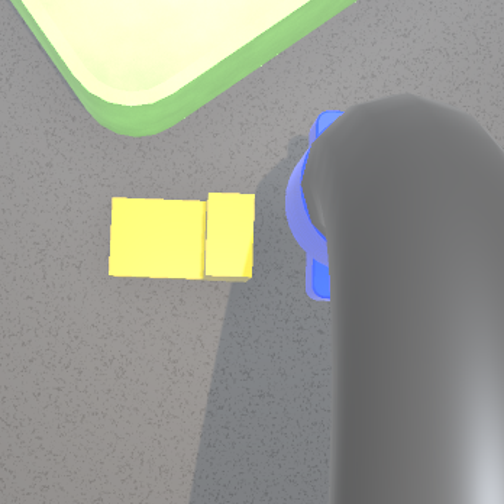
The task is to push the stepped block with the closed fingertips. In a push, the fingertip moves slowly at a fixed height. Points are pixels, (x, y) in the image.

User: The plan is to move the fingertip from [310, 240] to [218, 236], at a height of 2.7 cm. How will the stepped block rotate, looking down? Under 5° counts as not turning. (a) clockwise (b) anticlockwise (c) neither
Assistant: c
